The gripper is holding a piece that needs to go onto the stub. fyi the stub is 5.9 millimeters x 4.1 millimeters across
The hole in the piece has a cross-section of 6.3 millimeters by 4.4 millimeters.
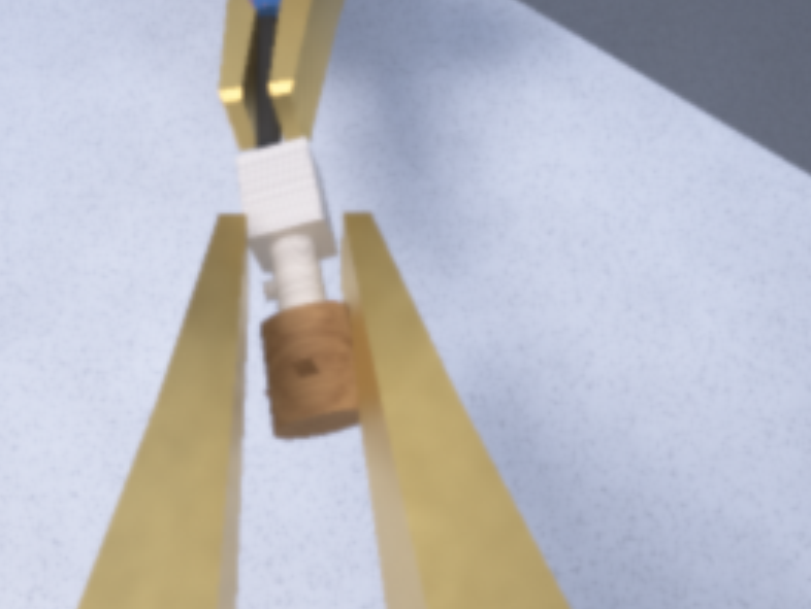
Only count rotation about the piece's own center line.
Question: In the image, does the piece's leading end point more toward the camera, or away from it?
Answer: Away
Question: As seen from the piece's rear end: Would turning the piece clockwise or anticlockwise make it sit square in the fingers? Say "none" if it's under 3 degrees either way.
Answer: Clockwise
